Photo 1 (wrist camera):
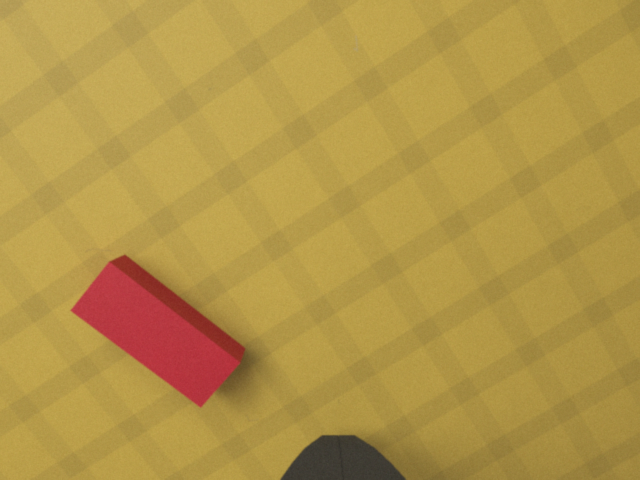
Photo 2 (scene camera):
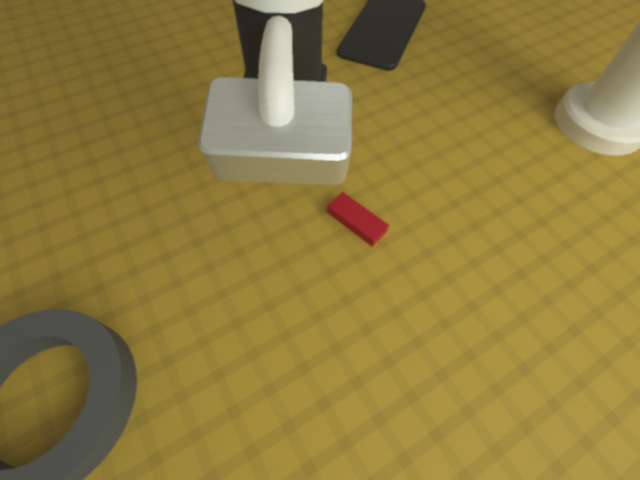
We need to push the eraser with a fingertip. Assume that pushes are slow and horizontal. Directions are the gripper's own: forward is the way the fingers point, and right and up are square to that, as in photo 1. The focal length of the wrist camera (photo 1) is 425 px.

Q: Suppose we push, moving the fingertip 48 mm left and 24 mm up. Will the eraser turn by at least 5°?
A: Yes.
